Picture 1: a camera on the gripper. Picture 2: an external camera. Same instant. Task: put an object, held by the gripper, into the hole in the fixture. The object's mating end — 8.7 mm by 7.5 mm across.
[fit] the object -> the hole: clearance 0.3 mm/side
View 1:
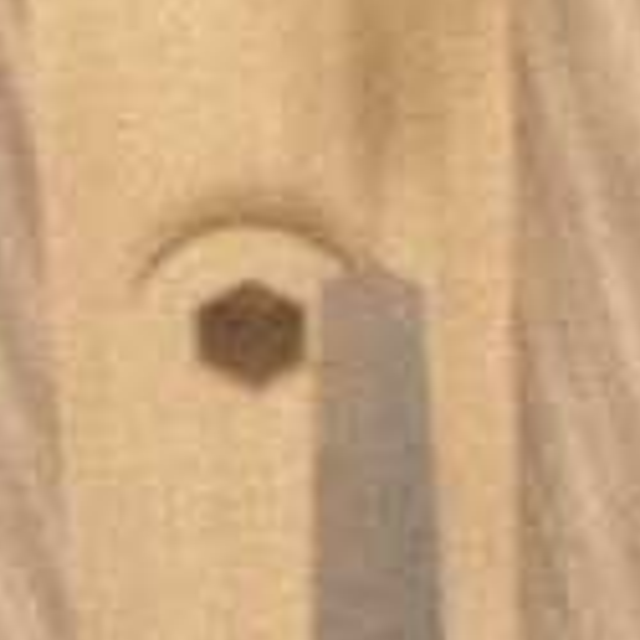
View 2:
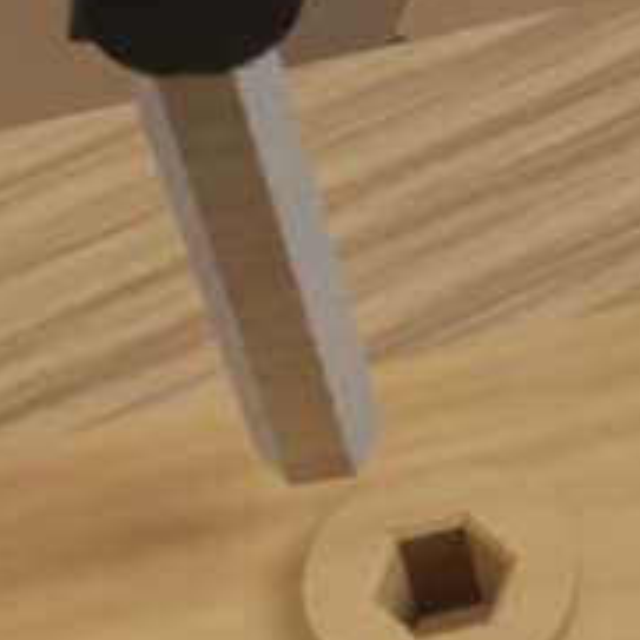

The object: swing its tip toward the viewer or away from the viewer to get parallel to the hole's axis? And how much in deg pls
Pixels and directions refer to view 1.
0.0°
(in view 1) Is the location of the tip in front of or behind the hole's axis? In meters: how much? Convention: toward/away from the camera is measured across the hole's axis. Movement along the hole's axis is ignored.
In front, 0.0060 m
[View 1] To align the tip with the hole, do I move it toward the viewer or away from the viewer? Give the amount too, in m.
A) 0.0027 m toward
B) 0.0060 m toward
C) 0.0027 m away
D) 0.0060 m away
D
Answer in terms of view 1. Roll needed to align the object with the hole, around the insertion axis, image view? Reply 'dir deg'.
ccw 5.3
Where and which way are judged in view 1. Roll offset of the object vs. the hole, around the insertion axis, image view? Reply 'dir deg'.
cw 5.3
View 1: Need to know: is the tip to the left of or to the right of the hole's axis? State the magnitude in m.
Right, 0.0087 m
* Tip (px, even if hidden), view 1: (370, 307)
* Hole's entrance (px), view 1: (251, 336)
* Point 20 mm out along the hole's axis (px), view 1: (239, 497)
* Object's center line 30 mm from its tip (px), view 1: (374, 573)
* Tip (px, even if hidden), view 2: (320, 440)
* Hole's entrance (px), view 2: (439, 576)
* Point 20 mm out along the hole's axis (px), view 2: (390, 400)
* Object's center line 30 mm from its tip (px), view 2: (227, 146)
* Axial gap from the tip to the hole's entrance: 0.0055 m
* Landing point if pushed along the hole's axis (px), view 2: (335, 486)
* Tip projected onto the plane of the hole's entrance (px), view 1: (369, 269)
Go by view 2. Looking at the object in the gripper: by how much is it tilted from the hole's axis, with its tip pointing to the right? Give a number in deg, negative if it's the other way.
0.0
